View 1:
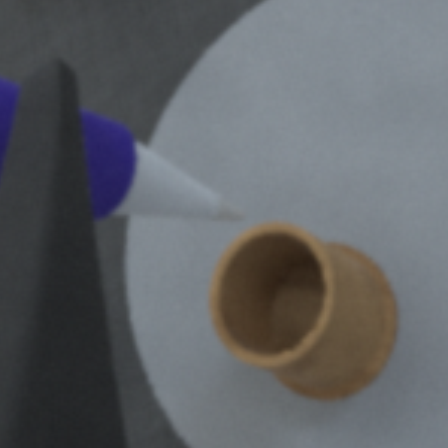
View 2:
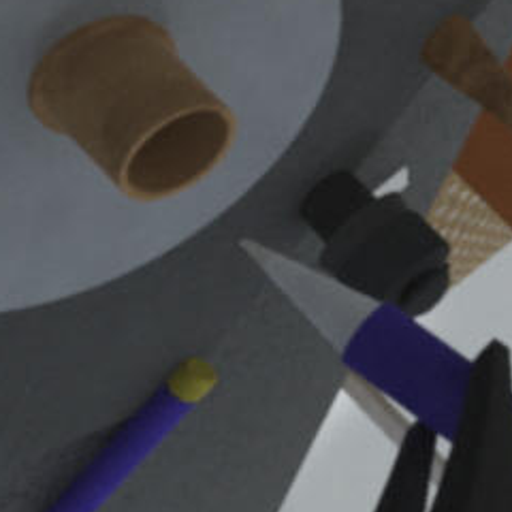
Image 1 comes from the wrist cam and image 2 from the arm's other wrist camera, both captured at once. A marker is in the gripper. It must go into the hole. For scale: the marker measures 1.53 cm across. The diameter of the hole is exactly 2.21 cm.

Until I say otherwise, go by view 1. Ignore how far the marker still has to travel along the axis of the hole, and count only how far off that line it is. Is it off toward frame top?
Yes

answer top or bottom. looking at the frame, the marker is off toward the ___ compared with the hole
top

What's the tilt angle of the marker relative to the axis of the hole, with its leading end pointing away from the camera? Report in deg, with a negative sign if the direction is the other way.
-7
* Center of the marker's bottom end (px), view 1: (241, 217)
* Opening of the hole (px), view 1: (269, 291)
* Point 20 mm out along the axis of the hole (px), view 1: (210, 263)
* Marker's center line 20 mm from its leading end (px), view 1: (160, 189)
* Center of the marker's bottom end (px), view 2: (243, 241)
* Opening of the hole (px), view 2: (181, 154)
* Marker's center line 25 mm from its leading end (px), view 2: (337, 310)
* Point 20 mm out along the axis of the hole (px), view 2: (249, 224)
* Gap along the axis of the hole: 18.3 mm
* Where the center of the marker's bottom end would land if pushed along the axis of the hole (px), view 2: (184, 180)
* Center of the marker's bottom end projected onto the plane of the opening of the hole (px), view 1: (293, 246)
